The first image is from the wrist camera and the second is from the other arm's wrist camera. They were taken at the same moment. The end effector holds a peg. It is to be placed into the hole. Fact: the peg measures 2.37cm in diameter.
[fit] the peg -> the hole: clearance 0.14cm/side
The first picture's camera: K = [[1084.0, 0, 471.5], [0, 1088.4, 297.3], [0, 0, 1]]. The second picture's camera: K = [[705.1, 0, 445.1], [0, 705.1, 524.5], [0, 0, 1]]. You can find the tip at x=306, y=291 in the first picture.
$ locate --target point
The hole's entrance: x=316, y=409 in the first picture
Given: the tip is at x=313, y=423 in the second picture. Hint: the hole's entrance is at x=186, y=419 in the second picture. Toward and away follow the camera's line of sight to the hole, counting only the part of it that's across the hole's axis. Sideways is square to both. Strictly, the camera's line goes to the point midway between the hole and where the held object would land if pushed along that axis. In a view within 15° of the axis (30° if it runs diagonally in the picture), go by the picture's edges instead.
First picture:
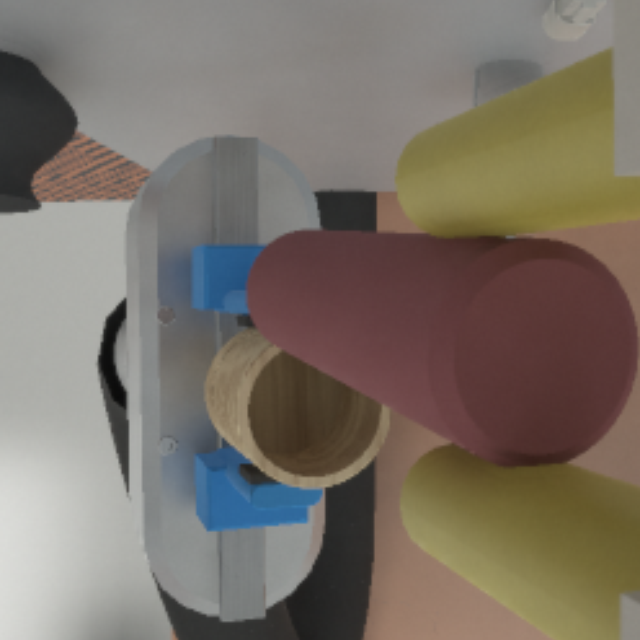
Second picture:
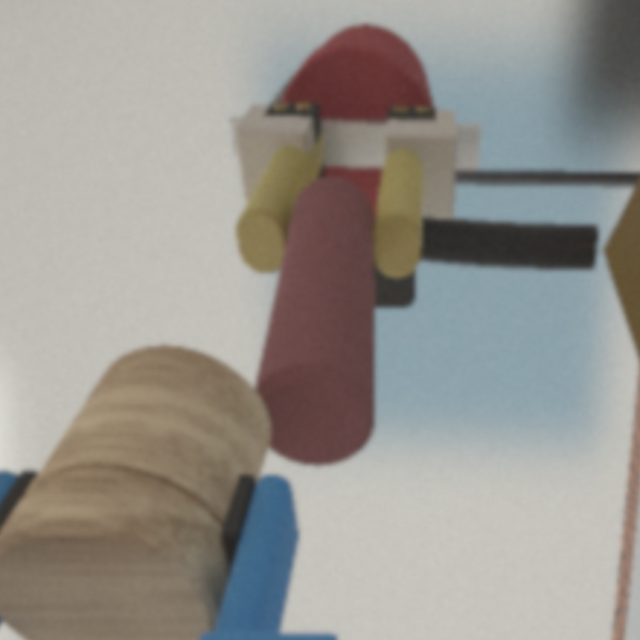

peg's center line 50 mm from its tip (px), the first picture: x=382, y=312
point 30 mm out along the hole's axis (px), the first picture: x=356, y=426
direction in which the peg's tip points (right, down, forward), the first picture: [-0.37, -0.07, 0.93]
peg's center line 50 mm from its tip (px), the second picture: x=325, y=303
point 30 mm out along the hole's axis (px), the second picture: x=221, y=339
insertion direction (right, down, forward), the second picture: [0.01, 0.68, -0.73]
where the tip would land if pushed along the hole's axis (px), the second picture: x=311, y=431
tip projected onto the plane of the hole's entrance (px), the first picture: x=303, y=291

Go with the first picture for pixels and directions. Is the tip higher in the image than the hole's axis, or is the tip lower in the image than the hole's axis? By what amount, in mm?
higher, 22.7 mm

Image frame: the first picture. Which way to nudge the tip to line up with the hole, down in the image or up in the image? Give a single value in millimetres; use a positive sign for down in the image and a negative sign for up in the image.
22.7

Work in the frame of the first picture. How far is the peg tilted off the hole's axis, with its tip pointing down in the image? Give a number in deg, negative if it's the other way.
-4

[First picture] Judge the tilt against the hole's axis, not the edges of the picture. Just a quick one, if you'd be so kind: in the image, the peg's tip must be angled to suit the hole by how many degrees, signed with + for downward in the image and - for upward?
+4°

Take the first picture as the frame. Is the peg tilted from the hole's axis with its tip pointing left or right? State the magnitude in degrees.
0 degrees

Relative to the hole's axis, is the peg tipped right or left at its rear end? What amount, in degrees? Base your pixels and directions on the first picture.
0 degrees

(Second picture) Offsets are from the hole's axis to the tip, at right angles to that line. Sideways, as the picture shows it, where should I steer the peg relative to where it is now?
Further left

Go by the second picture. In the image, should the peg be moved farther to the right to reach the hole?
No
